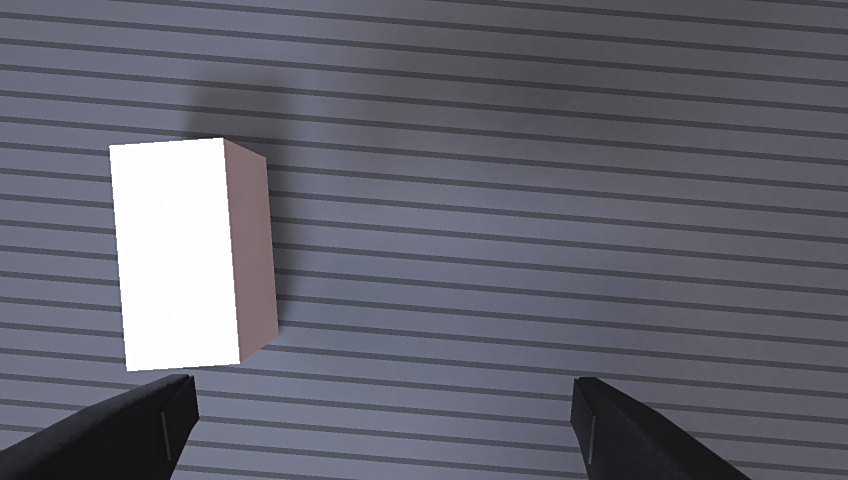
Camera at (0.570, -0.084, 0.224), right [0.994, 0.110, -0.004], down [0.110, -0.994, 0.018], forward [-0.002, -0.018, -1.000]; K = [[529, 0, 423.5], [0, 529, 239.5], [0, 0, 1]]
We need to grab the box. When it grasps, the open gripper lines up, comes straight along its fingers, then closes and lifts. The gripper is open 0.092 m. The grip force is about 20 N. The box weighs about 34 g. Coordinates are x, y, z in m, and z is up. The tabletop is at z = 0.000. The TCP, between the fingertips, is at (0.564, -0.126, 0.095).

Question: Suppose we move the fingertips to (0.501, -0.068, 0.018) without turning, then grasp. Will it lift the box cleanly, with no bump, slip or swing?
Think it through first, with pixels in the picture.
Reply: Open fingertips: (135, 168) and (372, 170)
Their height above the table: 0.018 m
Way in: clear.
The fingers overlap it by 0.032 m from their tips.
Width at the pads: 0.040 m
Once gripped, the pads press on it head-on.
Weight: about 34 g
Center of mass: (204, 252)
The pads can hold that.
Answer: Yes

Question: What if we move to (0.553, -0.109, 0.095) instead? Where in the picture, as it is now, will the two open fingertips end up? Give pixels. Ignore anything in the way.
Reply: (160, 322) and (535, 325)

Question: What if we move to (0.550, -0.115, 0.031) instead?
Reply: (235, 308) and (487, 310)
